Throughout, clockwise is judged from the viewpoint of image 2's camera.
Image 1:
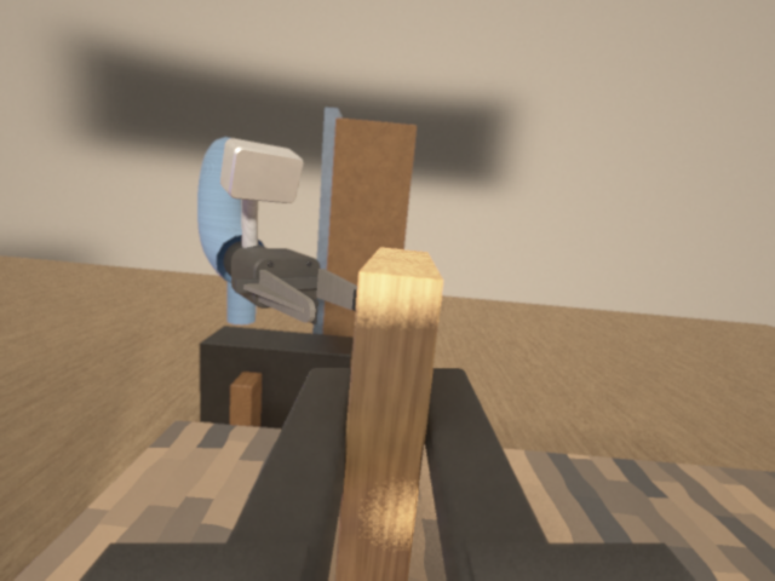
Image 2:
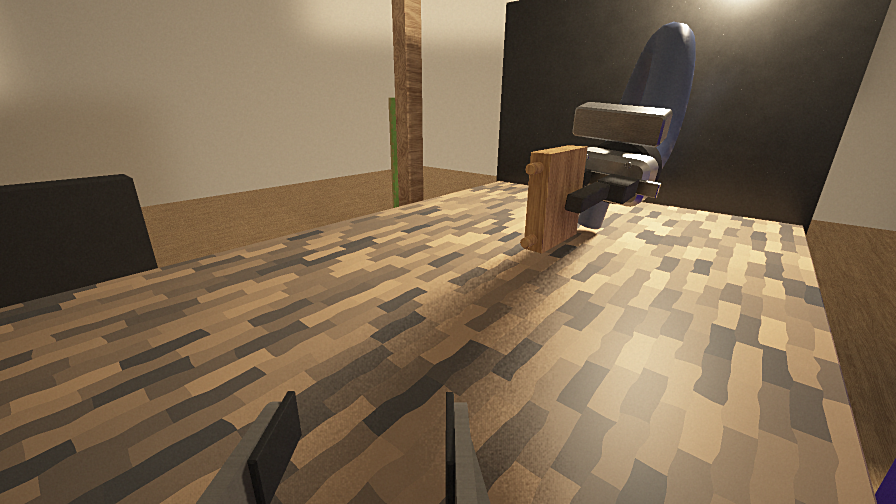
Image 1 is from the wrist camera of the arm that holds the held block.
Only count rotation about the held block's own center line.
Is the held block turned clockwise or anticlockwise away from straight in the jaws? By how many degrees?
5 degrees anticlockwise
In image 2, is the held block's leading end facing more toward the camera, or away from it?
toward
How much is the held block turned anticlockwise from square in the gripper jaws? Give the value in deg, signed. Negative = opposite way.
+5
